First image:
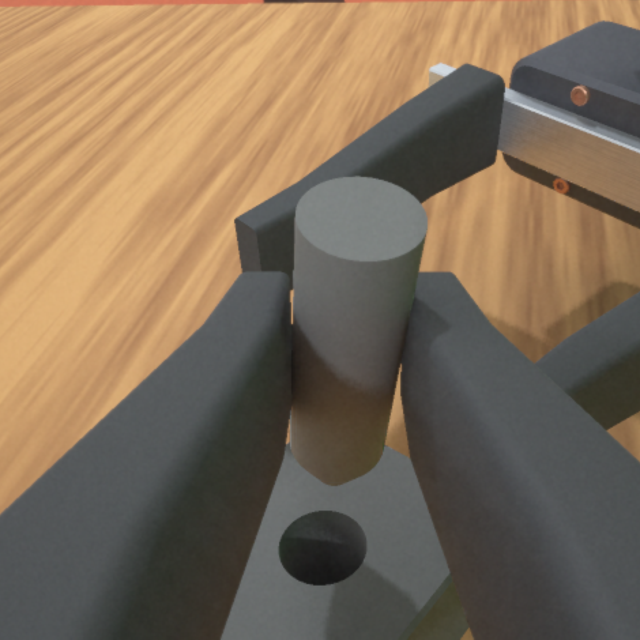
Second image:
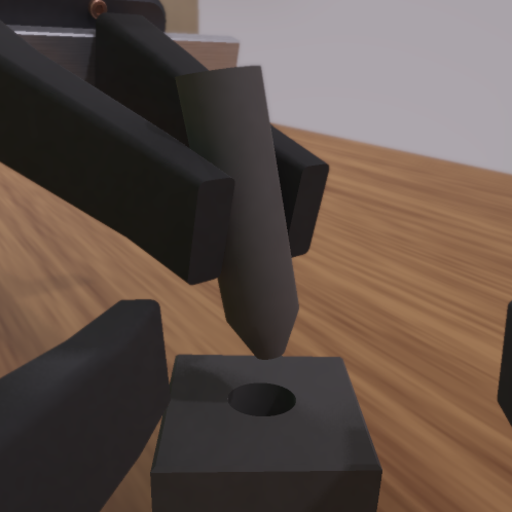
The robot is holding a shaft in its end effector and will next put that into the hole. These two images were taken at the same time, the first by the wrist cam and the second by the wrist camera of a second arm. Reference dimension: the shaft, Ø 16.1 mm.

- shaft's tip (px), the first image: [333, 469]
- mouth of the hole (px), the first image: [322, 546]
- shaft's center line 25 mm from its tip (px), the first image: [343, 383]
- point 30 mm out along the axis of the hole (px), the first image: [308, 432]
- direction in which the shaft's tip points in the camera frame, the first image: [-0.06, 0.67, 0.74]
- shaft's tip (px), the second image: [270, 353]
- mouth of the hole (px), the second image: [262, 398]
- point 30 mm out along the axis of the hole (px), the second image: [266, 280]
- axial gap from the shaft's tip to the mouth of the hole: 14.9 mm
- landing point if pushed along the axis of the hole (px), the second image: [267, 411]
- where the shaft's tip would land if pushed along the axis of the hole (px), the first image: [338, 522]

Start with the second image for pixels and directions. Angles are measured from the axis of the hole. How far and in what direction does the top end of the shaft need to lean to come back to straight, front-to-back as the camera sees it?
2° toward the camera

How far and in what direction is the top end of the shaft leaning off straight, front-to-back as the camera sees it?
2° away from the camera

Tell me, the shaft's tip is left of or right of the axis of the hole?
right

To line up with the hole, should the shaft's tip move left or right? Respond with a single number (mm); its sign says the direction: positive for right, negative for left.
-1.4

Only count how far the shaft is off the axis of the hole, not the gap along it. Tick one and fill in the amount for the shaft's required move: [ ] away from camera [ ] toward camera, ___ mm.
Away from camera, 5.9 mm

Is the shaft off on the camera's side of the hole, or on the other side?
the camera's side

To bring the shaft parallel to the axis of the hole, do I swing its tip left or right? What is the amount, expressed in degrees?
12 deg left

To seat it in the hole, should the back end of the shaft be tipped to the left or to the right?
right

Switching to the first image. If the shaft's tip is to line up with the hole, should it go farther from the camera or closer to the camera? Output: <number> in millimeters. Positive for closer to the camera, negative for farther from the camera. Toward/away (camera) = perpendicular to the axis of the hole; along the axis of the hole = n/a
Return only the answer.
5.0
